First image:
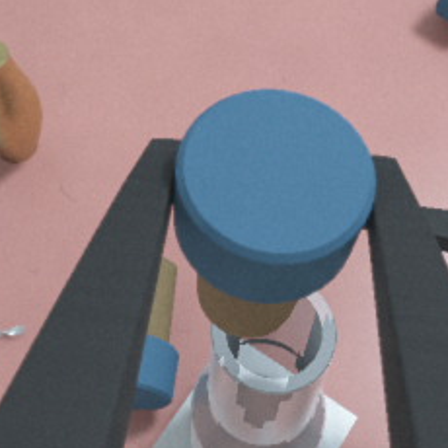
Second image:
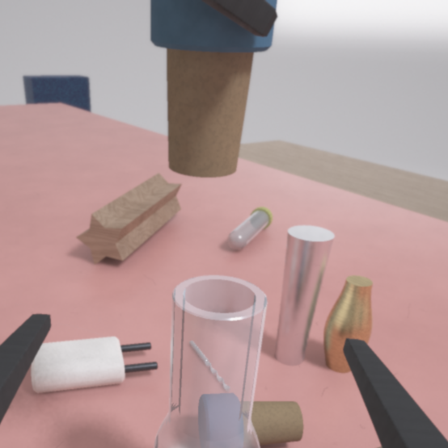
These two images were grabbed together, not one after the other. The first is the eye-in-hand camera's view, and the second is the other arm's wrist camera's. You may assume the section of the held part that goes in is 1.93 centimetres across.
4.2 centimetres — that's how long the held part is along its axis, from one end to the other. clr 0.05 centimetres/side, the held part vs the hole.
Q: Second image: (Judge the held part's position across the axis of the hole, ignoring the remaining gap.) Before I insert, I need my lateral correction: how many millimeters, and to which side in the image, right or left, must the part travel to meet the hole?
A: 7 mm, right
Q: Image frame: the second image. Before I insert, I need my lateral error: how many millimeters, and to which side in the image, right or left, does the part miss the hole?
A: 7 mm, left
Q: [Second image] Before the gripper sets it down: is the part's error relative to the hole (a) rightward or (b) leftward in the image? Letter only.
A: b
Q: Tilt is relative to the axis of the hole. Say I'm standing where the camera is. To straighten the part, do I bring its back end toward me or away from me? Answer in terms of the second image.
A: Away
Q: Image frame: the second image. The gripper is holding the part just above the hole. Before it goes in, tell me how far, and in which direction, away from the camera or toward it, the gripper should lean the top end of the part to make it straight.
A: 3 degrees, away from the camera
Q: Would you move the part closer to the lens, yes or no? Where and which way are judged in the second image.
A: Yes
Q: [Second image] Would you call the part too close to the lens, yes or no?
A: No
